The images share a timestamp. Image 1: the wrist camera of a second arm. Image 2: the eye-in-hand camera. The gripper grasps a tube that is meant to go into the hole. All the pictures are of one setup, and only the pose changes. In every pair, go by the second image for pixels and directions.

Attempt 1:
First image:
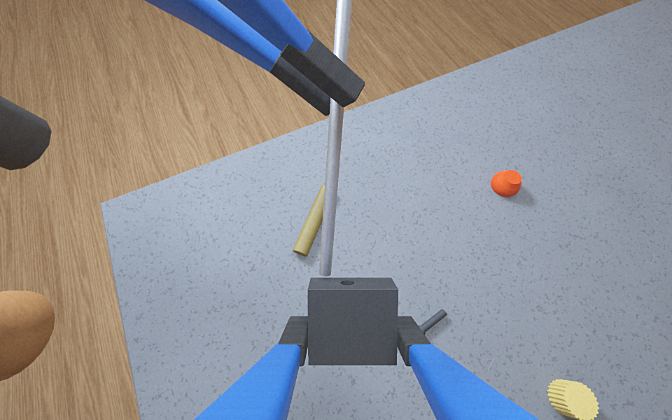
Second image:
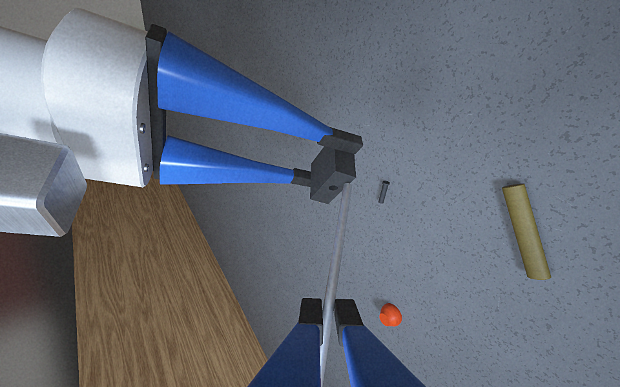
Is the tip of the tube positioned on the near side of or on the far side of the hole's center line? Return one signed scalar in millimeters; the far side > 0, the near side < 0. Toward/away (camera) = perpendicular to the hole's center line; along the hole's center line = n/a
-6.0
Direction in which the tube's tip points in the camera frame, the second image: [0.20, -0.82, 0.53]
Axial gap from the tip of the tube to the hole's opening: 2.6 mm

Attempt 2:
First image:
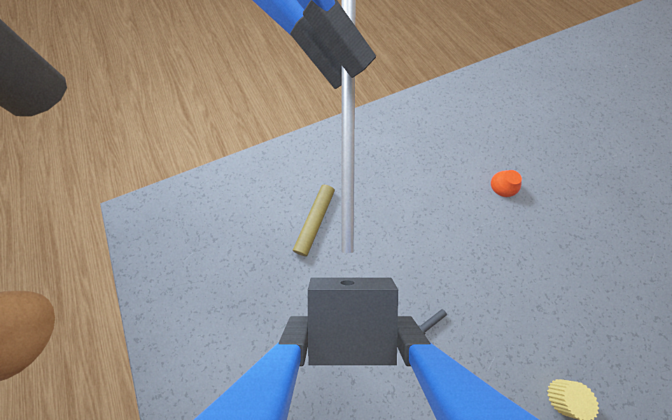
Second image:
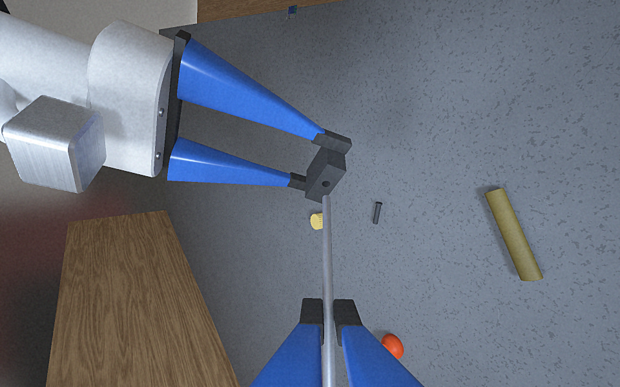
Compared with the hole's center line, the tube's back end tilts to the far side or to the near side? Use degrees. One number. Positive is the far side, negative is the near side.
0
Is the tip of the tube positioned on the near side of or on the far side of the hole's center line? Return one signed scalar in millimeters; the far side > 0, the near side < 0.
0.0
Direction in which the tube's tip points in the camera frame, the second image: [0.03, -0.71, 0.70]
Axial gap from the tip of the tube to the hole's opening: 14.1 mm
